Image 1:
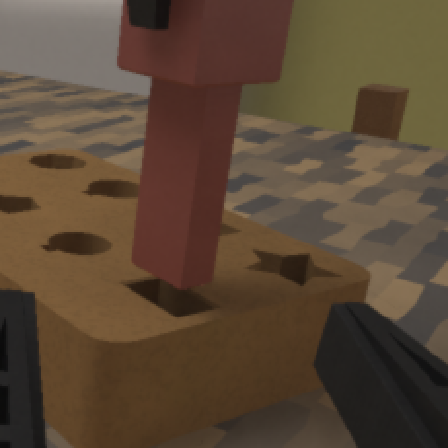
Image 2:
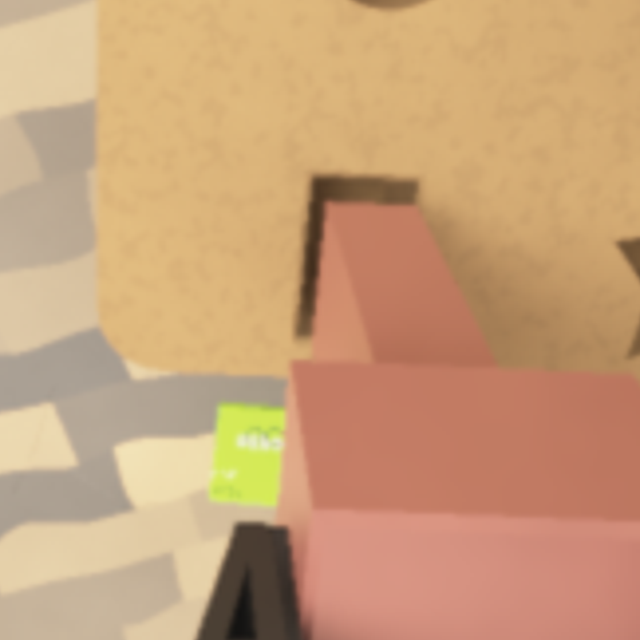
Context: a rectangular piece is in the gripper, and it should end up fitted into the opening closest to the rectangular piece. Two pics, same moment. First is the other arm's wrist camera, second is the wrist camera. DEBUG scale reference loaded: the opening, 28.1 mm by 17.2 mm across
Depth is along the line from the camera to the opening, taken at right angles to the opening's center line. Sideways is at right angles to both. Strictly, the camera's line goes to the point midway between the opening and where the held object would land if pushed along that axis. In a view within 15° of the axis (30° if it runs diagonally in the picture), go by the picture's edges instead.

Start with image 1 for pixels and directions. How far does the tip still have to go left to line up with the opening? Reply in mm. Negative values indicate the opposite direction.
-0.2
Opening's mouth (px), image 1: (168, 294)
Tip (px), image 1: (170, 273)
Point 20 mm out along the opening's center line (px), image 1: (175, 239)
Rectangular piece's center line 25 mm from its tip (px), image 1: (179, 202)
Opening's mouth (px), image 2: (356, 263)
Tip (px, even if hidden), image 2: (362, 278)
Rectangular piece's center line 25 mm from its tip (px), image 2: (383, 345)
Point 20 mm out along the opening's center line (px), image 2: (371, 312)
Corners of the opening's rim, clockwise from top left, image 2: (312, 177), (420, 182), (397, 343), (296, 339)
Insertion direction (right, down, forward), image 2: [0.00, -0.50, 0.87]
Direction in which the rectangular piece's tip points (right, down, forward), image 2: [0.00, -0.50, 0.87]
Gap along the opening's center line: 7.6 mm
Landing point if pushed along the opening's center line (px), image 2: (356, 261)
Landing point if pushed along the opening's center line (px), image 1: (168, 294)

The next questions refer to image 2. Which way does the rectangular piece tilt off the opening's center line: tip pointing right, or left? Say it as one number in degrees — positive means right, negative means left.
0
